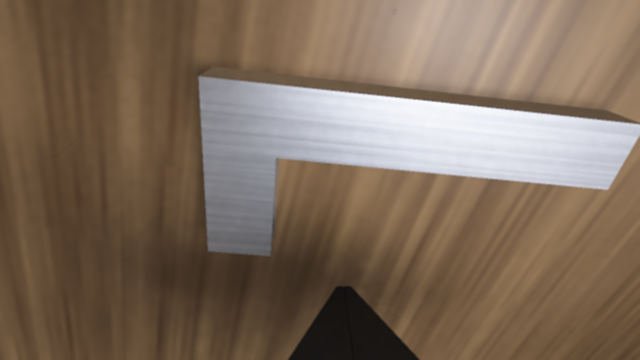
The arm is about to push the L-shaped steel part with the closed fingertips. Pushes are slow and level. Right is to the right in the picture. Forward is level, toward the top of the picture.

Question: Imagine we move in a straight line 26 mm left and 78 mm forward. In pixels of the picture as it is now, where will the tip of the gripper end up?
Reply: [245, 46]

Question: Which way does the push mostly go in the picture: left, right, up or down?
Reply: up

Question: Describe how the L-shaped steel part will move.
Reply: It slides, and turns clockwise by about 25° (seen from above).

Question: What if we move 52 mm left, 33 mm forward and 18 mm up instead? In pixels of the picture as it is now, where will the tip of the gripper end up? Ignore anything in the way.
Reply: [144, 248]

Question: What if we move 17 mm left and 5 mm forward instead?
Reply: [293, 280]
